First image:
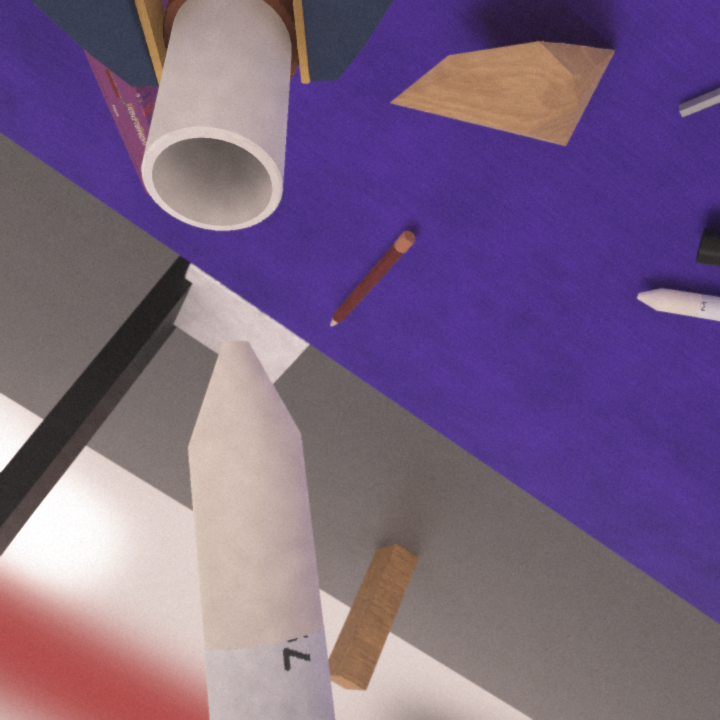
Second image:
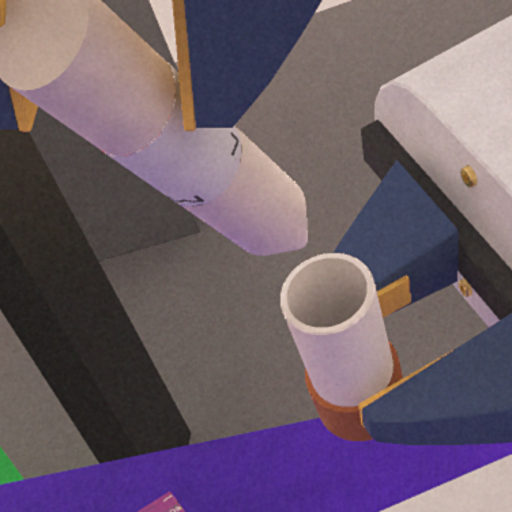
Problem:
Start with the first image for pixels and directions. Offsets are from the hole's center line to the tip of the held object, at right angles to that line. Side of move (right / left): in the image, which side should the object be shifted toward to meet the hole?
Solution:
Left

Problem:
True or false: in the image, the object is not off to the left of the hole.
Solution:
True

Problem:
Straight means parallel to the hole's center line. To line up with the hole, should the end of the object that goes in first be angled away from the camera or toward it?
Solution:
away

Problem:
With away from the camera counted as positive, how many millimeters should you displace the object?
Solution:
-1.8 mm

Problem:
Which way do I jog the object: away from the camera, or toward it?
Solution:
toward

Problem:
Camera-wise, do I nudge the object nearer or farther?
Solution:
nearer

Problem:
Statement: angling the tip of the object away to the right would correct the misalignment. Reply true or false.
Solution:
true
